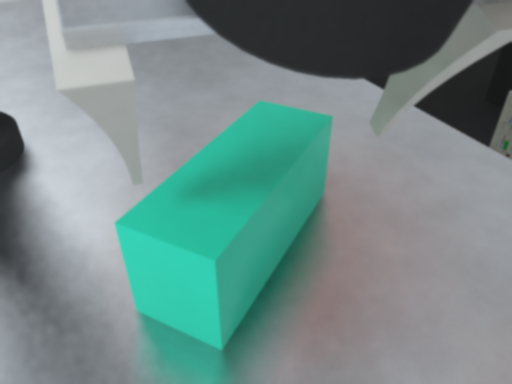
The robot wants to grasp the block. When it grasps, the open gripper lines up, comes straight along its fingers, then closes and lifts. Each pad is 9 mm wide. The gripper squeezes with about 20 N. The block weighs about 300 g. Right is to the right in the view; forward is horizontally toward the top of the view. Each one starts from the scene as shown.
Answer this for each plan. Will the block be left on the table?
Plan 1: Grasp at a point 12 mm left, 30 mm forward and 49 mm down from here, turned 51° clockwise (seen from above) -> No
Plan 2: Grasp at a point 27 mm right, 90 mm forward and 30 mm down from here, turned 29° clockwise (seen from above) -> Yes
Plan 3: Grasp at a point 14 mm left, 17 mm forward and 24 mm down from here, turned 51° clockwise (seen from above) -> No
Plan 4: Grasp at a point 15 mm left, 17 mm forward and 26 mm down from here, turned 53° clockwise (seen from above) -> No
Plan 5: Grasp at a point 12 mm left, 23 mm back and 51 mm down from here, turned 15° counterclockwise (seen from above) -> Yes
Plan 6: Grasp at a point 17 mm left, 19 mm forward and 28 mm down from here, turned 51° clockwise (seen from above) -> No
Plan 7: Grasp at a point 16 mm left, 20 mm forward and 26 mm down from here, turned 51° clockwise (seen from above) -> No
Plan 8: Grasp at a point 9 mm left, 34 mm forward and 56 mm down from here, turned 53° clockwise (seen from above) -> No
